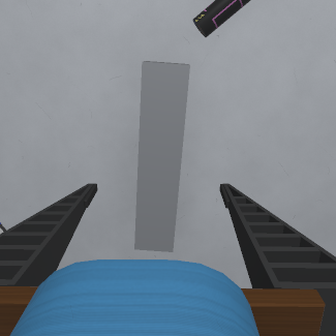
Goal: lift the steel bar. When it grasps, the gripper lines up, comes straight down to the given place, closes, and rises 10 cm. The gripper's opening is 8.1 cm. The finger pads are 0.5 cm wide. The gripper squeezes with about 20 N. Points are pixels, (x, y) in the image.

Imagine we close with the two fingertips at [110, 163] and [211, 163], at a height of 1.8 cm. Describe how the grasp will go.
It's held firmly, and lifts cleanly.
